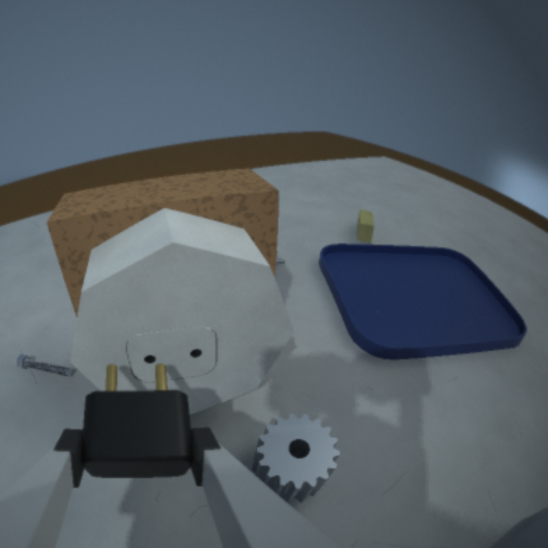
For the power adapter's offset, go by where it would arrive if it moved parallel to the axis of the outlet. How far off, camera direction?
2 mm too close to the camera.

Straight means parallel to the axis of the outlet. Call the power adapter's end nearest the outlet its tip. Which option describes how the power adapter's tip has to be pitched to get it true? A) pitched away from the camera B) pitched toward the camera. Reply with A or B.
A

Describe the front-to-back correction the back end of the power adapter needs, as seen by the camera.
Leaning toward the camera

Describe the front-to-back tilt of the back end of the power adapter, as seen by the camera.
Leaning away from the camera

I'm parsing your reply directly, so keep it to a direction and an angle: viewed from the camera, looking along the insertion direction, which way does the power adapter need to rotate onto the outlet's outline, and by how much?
counterclockwise 9°

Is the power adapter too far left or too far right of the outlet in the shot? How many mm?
Left, 15 mm

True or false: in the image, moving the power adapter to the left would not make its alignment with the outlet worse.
False

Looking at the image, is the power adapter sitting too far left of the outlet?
Yes
